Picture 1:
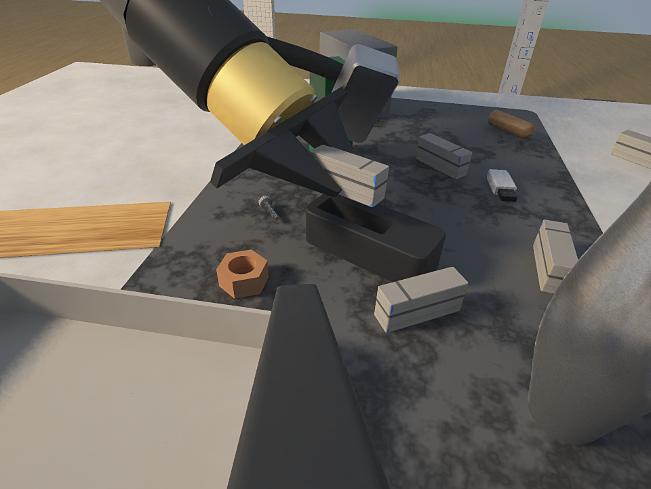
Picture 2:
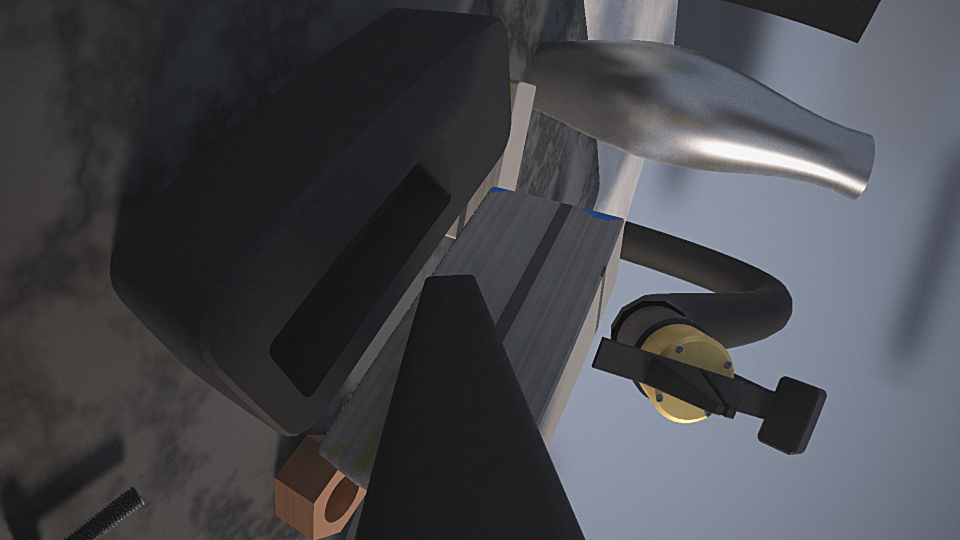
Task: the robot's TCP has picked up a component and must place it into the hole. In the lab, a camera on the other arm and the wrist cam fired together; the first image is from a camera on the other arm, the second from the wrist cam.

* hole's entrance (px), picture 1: (354, 214)
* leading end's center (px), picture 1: (345, 190)
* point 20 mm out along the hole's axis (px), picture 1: (357, 187)
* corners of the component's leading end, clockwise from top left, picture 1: (308, 182), (321, 174), (384, 198), (372, 208)
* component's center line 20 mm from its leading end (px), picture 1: (348, 160)
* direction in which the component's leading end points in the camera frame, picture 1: [-0.06, 0.81, 0.58]
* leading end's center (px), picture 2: (427, 326)
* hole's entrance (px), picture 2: (377, 258)
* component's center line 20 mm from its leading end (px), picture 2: (558, 373)
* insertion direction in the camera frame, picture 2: [-0.90, -0.30, 0.32]
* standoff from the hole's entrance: 14.6 mm
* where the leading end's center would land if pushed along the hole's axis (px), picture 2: (347, 293)
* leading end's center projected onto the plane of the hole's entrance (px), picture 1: (344, 210)
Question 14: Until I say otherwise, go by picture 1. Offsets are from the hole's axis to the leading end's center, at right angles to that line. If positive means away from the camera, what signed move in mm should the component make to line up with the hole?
-4.8 mm
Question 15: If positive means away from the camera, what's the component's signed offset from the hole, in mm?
+4.8 mm
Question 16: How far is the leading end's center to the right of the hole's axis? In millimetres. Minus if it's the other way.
-6.9
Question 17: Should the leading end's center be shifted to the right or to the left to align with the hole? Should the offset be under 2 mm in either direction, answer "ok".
right
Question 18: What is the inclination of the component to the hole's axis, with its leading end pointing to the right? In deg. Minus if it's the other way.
-1
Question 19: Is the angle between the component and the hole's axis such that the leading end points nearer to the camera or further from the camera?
nearer
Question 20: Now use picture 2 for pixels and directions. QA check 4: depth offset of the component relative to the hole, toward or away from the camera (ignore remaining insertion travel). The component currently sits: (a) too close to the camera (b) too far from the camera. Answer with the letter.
a
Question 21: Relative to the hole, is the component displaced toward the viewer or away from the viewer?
Toward the viewer
